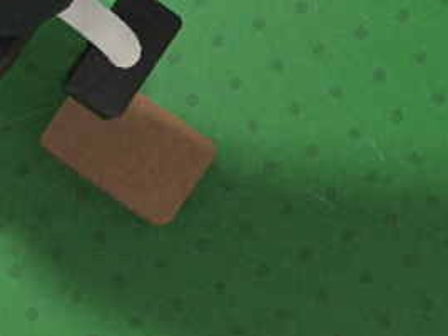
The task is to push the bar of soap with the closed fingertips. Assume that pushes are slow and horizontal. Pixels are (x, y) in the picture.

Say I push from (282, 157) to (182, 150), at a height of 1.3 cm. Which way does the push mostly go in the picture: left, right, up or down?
left

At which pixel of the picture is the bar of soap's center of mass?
(126, 146)

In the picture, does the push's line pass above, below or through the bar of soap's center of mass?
Through it

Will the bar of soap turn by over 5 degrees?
No
